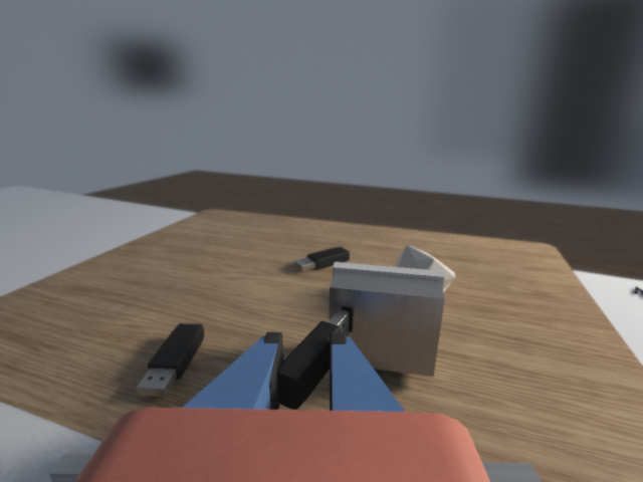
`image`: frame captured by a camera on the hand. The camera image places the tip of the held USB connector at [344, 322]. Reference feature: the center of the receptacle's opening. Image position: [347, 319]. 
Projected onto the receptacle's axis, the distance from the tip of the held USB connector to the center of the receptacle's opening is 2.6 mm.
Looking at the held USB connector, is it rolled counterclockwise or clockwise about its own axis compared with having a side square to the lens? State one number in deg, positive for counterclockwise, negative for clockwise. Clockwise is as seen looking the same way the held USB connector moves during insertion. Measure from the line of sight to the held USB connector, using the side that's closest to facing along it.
+31

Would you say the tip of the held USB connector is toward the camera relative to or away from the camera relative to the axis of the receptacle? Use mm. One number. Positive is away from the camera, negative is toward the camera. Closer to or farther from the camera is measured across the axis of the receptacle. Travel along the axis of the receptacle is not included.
-0.1

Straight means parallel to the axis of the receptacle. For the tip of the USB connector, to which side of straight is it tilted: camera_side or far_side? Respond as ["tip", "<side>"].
["tip", "camera_side"]

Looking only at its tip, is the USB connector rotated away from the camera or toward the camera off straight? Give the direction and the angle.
Toward the camera, 4°

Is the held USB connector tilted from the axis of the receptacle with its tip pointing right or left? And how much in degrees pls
right, 17°

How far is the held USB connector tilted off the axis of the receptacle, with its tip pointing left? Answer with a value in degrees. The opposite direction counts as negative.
-17

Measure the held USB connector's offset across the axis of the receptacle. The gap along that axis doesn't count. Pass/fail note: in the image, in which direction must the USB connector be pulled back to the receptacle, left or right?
Right

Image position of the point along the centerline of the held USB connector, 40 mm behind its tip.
[292, 383]

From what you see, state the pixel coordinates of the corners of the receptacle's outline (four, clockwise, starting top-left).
[341, 306], [353, 307], [352, 332], [341, 331]

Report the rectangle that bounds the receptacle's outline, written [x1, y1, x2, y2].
[341, 306, 353, 332]

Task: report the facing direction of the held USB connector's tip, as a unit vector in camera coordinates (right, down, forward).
[0.49, -0.33, 0.81]

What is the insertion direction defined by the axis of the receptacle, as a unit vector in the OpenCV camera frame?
[0.20, -0.36, 0.91]

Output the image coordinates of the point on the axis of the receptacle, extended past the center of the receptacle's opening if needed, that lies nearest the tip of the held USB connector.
[346, 323]

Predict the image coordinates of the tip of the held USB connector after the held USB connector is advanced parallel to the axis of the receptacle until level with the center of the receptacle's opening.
[344, 318]
